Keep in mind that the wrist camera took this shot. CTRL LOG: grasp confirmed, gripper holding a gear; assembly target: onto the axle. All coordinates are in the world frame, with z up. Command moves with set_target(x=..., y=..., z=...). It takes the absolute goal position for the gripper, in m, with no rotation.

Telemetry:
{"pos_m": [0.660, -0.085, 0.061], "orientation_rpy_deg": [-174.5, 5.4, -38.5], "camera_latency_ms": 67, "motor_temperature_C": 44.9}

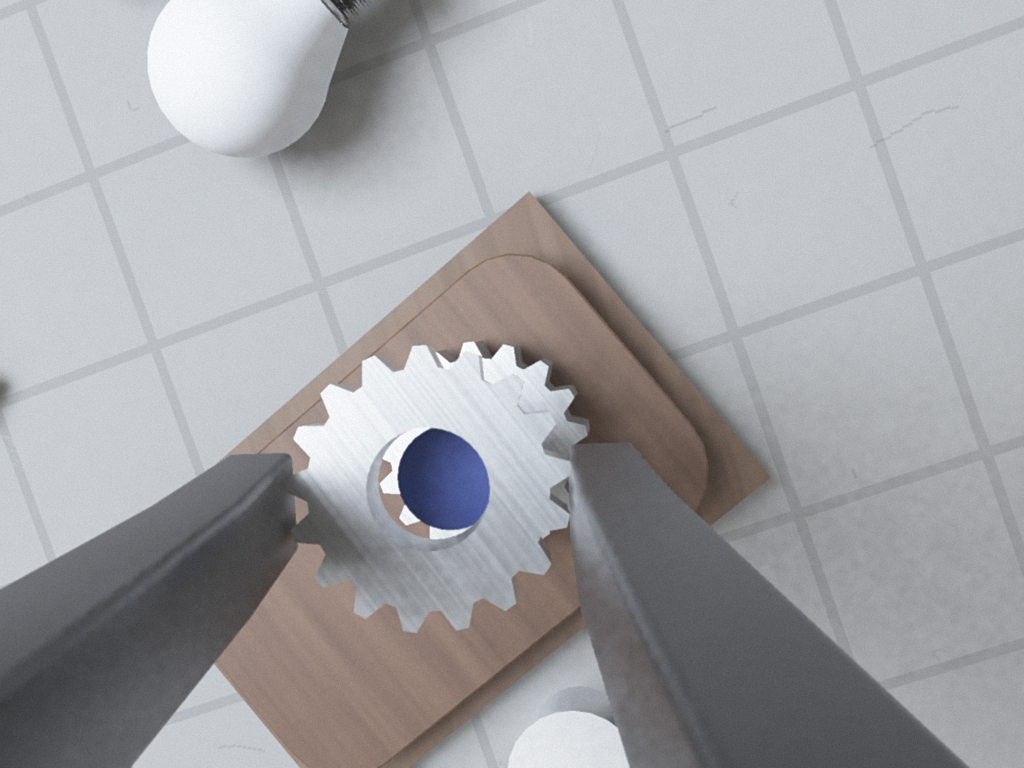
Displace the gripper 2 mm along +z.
set_target(x=0.660, y=-0.085, z=0.063)
